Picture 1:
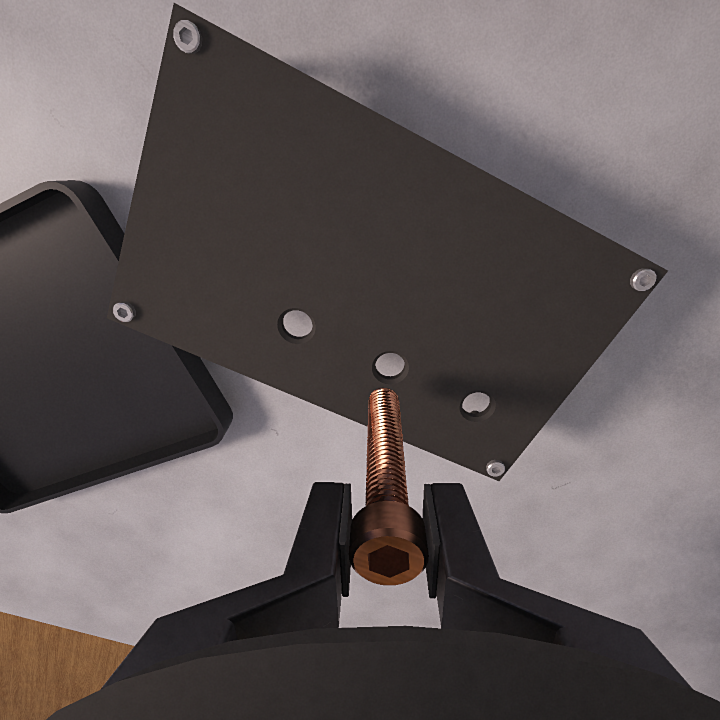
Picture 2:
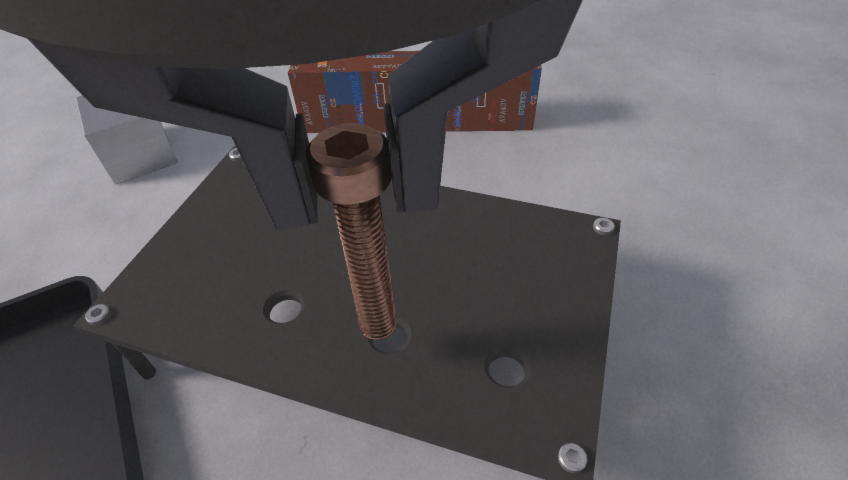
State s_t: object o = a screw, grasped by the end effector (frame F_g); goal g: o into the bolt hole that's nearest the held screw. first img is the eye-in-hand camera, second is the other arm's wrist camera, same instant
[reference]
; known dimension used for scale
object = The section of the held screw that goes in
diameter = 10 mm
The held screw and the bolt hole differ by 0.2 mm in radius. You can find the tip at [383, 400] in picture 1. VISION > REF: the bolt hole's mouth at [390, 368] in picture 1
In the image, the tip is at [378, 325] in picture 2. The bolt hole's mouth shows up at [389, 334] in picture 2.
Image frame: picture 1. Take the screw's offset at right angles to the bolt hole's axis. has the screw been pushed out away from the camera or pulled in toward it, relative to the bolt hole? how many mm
pushed out away from the camera, 4.9 mm

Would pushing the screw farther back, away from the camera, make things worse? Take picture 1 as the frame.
Yes

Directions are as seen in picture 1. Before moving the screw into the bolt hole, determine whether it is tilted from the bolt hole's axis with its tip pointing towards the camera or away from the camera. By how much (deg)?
0°

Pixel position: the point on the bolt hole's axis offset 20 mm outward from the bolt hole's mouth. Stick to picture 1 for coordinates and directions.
[392, 397]

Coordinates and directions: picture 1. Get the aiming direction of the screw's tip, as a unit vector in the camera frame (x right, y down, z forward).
[0.04, -0.42, 0.91]

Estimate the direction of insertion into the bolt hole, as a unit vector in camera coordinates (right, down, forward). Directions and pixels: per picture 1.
[0.04, -0.42, 0.91]

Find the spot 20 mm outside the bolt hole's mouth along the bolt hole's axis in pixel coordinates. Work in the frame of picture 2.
[383, 294]

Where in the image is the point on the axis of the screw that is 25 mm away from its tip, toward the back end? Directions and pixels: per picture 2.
[368, 266]

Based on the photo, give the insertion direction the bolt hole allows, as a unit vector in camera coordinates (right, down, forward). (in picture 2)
[0.04, 0.67, 0.74]

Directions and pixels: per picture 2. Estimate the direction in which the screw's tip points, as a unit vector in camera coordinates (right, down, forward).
[0.04, 0.67, 0.74]

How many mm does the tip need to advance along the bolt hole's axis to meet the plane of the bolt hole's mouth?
13.5 mm

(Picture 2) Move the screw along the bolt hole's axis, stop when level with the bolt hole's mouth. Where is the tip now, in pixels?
[382, 350]

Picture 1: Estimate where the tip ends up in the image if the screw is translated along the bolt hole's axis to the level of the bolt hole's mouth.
[383, 380]
